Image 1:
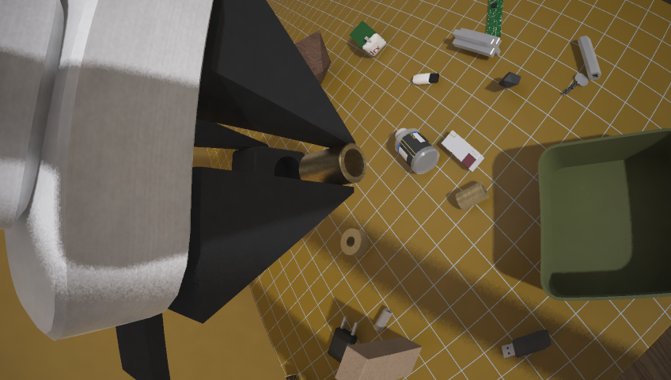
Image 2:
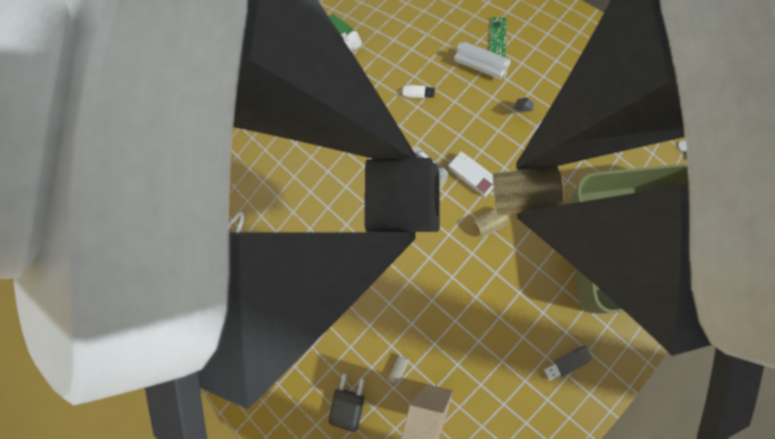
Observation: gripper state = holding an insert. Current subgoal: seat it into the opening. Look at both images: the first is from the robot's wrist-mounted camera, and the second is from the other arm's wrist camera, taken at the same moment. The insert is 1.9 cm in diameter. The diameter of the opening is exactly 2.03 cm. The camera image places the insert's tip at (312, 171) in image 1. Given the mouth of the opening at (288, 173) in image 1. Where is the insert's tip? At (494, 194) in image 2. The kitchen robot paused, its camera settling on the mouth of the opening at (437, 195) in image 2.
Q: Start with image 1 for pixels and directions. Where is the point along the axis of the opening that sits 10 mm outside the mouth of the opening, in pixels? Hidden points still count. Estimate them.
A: (298, 172)
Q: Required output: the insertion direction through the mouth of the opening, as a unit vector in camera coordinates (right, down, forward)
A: [-0.71, -0.02, 0.70]
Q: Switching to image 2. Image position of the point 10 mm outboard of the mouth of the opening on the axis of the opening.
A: (459, 194)
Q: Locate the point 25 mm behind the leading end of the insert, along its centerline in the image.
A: (549, 187)
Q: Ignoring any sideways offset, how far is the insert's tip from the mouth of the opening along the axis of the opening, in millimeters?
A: 26.1 mm
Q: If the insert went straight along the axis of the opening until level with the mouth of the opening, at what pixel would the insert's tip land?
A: (436, 194)
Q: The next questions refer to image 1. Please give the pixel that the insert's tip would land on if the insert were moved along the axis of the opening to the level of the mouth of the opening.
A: (283, 172)
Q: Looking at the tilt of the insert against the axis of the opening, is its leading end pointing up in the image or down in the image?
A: down
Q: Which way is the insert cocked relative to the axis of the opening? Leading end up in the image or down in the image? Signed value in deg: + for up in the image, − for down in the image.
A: -6
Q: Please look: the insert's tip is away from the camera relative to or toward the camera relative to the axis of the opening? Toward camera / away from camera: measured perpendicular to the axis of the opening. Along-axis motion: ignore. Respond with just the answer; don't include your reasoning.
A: toward
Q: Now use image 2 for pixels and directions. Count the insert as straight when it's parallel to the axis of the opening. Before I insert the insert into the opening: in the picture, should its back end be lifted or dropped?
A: Dropped
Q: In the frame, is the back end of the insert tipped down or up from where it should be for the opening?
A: up
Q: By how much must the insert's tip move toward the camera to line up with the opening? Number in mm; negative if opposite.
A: -3.4
